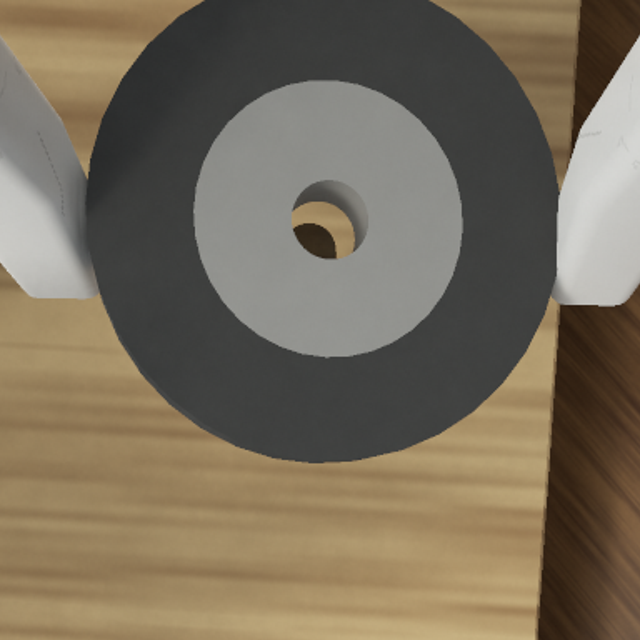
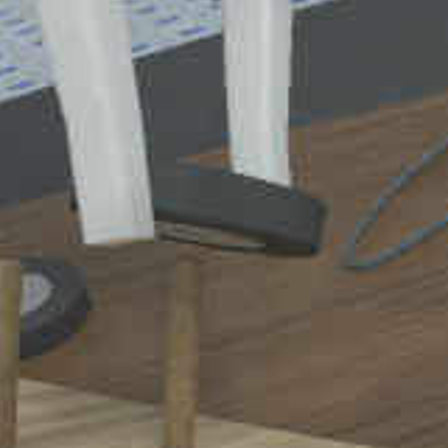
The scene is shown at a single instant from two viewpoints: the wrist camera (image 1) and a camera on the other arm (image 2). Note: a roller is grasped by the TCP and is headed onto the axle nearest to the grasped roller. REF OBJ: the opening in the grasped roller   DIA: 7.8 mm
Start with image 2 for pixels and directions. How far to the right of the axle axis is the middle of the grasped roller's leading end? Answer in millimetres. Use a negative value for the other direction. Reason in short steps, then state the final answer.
Leading end at (193, 234), axle at (189, 259)
Gap along the axis ≈ 4.8 mm
Pushed straight on, it lands at (191, 259)
Its miss has a component of 2.0 px to the right
Scale that way ≈ 5.27 px/mm
Offset = 2.0 / 5.27 = 0.4 mm
=> 0.4

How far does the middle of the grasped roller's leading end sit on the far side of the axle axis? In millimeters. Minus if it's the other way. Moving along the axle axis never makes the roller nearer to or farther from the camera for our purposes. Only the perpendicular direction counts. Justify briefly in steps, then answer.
Image 2: leading end at (193, 234), axle at (189, 259)
Image 1: leading end at (318, 238), axle at (309, 250)
Let g be the gap along the axis, d the offset away from image 2's camera, and s the offset to the right in image 2
s ≈ 0.4 mm
In image 2 it looks 4.9 mm out along the axis: 1.0 g + 0.06 d = 4.9
In image 1 it looks 1.3 mm across the axis (right is positive): 0.96 d + 0.28 s = 1.3
Solving: g = 4.8 mm, d = 1.2 mm
=> 1.2

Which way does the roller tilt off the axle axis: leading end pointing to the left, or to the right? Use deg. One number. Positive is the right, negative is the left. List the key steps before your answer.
Leading end at (193, 234)
10 mm back along its center line: (202, 182)
If it were straight, that would be at (198, 181)
The difference has a component of 4.8 px to the right
At about 5.24 px/mm, that's 4.8 / 5.24 = 0.9 mm
Its tail end leans asin(0.9 / 10) = 5° that way, so its leading end points to the left
=> -5

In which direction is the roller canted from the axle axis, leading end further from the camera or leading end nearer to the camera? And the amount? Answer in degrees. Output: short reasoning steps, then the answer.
If it were straight, the roller would be seen about 88° from end-on
It's seen about 95° from end-on
Its tail end leans 95 - 88 = 7° further from the camera, so its leading end points nearer to the camera
=> Nearer, 7 deg
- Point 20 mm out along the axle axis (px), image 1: (299, 206)
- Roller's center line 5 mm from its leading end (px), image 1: (324, 228)
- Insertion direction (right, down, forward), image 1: [0.02, -0.06, 1.00]
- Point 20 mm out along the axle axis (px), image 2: (198, 153)
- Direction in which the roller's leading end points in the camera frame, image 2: [-0.14, 0.98, -0.17]
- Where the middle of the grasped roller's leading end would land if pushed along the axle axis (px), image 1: (320, 247)
